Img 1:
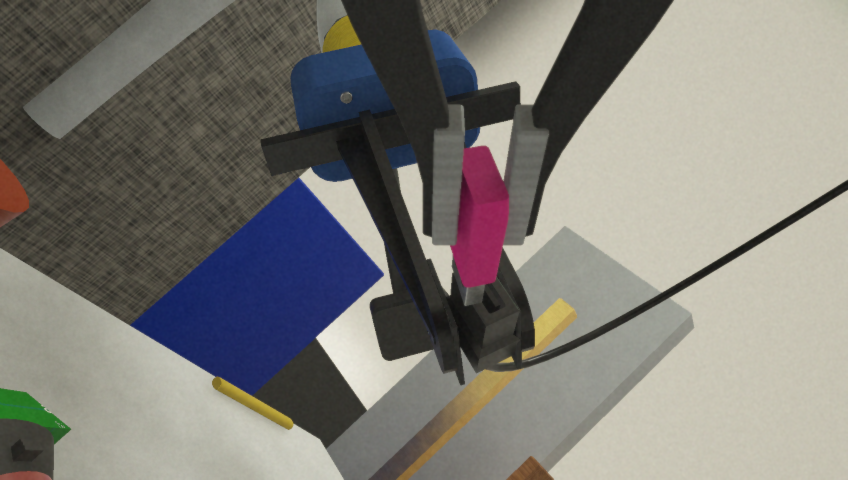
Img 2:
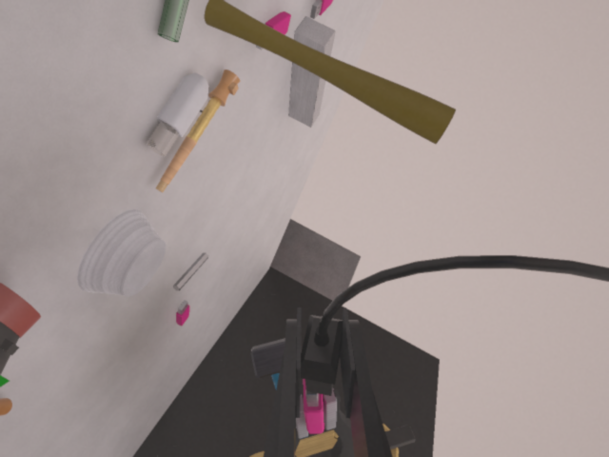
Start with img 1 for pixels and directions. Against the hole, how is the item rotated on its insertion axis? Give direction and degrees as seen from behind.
Clockwise 13°

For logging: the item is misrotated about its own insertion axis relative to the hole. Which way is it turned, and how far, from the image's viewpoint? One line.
clockwise 13 degrees

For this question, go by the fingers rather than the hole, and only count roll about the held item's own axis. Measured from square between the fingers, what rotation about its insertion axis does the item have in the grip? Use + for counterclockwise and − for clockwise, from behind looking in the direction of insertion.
14°

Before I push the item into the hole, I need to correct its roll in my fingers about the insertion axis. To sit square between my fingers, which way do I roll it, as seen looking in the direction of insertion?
Clockwise

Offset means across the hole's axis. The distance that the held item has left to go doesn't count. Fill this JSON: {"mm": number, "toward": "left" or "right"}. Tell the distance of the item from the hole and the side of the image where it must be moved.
{"mm": 4.9, "toward": "right"}

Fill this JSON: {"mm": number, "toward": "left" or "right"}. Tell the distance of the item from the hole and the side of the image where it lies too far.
{"mm": 4.9, "toward": "left"}

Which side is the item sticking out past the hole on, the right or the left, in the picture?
left
